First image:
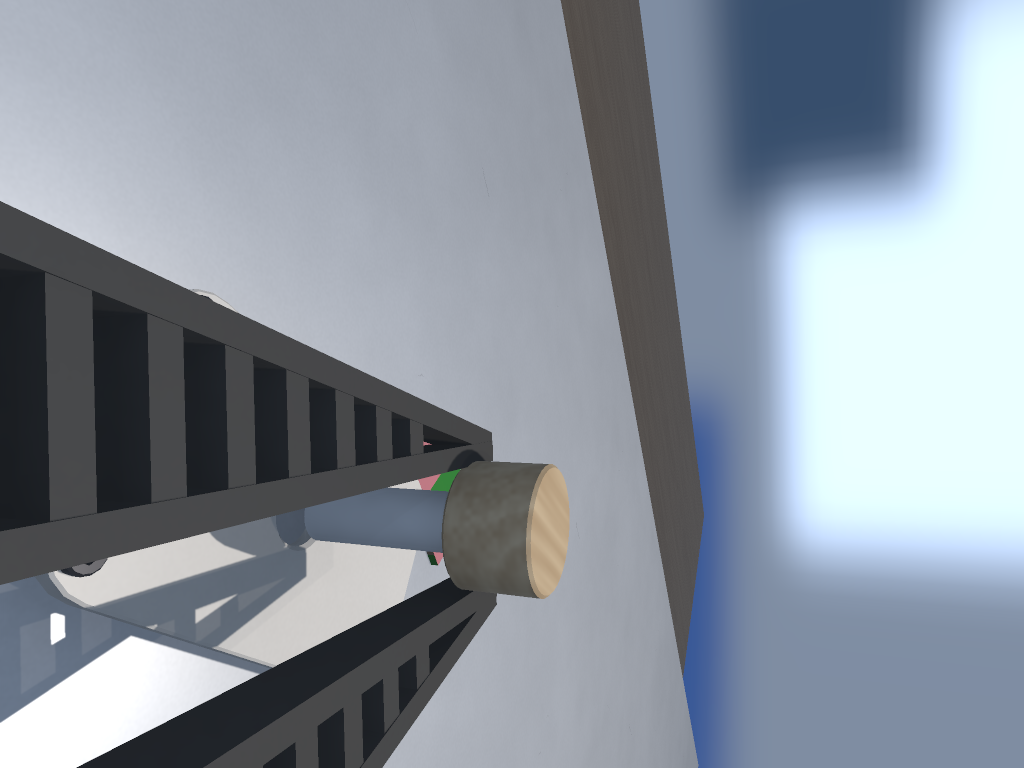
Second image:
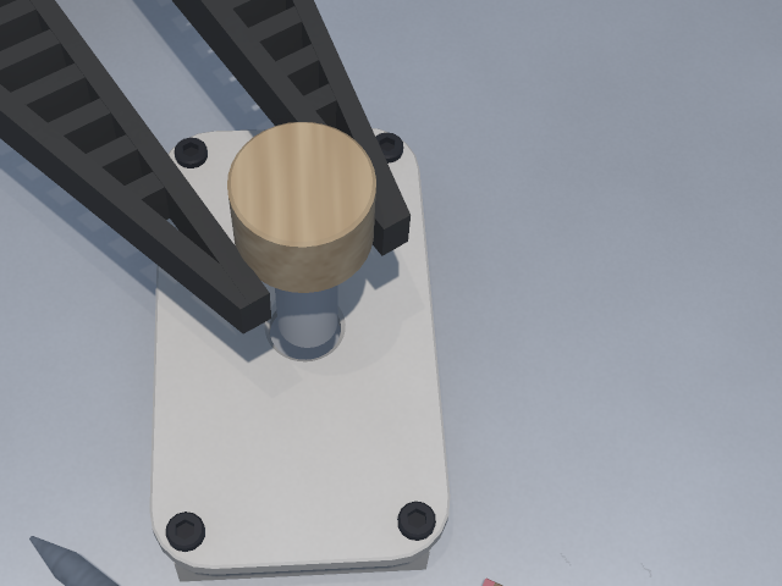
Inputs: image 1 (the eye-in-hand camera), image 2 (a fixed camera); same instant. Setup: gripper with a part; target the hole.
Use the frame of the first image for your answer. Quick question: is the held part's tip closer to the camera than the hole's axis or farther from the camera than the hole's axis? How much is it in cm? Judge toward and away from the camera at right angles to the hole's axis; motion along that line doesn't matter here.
0.1 cm farther
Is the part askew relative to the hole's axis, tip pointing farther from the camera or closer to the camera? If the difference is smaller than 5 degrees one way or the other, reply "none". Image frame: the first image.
none
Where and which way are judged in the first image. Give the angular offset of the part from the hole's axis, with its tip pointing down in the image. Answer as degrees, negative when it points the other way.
-1
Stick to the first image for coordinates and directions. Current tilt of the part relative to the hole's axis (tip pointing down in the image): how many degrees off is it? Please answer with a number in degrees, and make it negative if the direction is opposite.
-1
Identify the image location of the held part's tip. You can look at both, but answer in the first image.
(322, 511)
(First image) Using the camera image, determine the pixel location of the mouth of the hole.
(302, 511)
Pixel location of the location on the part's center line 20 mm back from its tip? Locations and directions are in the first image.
(426, 520)
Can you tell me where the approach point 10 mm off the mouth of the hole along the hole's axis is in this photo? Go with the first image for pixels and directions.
(351, 514)
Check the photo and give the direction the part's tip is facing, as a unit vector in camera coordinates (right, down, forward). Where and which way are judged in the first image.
[-0.93, 0.00, 0.36]
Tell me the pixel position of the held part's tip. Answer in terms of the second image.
(307, 320)
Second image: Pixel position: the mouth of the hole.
(305, 325)
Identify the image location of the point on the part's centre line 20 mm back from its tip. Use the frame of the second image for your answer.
(305, 259)
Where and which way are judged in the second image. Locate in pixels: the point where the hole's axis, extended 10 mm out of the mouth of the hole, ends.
(304, 294)
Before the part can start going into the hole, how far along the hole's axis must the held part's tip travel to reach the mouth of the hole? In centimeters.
0.3 cm
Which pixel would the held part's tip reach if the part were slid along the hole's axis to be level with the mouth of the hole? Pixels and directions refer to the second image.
(308, 330)
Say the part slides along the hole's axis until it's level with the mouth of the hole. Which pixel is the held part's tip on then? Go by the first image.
(306, 510)
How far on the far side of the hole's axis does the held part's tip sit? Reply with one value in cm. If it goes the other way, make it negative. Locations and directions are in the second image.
-0.1
